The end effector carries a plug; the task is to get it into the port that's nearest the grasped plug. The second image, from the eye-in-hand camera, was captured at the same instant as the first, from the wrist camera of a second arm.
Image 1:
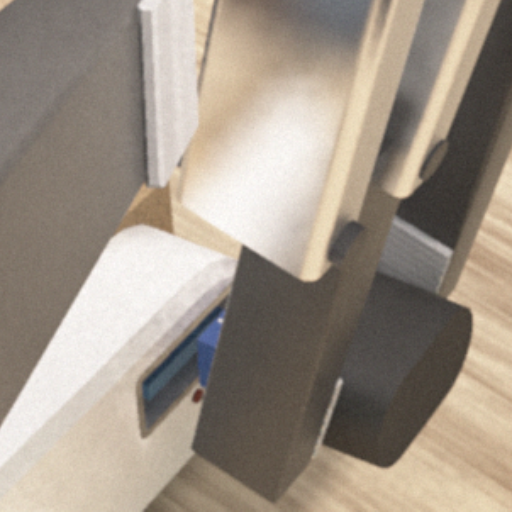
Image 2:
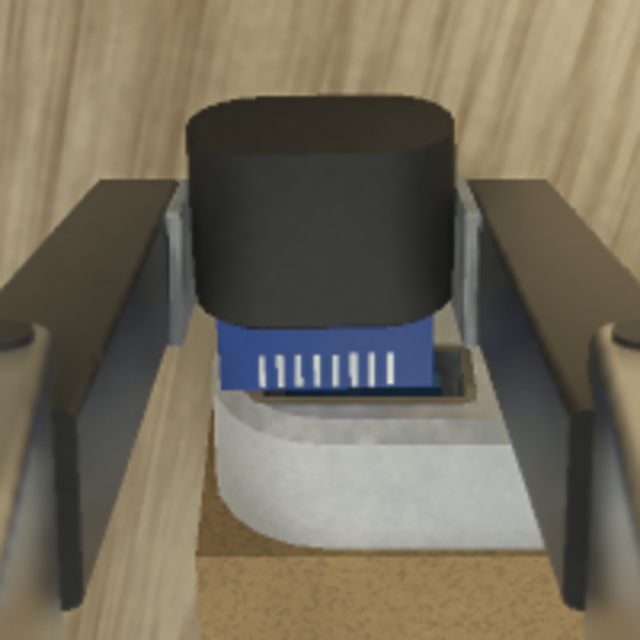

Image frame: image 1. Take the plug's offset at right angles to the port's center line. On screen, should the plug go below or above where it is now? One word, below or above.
below
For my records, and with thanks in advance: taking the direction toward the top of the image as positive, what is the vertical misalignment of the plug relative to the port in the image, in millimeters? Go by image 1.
+7.2 mm
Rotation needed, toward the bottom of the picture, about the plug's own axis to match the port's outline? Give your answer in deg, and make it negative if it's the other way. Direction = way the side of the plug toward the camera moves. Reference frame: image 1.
0
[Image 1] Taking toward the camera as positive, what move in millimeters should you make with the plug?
-2.6 mm
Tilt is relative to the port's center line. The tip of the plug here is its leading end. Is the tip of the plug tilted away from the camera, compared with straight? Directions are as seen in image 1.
No
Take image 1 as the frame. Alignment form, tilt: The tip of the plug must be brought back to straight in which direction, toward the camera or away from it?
The tip must be brought back 2° away from the camera.
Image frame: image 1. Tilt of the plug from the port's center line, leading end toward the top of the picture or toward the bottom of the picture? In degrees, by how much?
0°
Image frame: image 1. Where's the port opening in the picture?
x=192, y=355
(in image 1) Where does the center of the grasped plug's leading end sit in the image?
x=243, y=312
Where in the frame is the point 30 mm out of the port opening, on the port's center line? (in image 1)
x=398, y=439
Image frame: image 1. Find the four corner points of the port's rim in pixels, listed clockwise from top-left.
x=237, y=282, x=241, y=330, x=146, y=431, x=140, y=382
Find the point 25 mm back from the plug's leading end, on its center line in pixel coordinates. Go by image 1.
x=418, y=383
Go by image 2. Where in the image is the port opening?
x=362, y=373
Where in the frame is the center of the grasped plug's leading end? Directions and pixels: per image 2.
x=326, y=367
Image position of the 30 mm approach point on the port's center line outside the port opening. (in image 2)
x=366, y=111
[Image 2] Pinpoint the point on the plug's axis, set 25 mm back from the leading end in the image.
x=320, y=134
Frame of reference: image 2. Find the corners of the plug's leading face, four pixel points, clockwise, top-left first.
x=225, y=348, x=427, y=344, x=432, y=387, x=220, y=392
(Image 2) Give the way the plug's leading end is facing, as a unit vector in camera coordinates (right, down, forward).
[0.02, 0.89, 0.46]
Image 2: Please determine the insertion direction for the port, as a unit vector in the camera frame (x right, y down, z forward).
[0.00, 0.87, 0.49]
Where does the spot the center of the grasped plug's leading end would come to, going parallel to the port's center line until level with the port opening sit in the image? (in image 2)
x=326, y=412
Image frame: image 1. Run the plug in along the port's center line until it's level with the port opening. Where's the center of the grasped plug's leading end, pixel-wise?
x=207, y=297
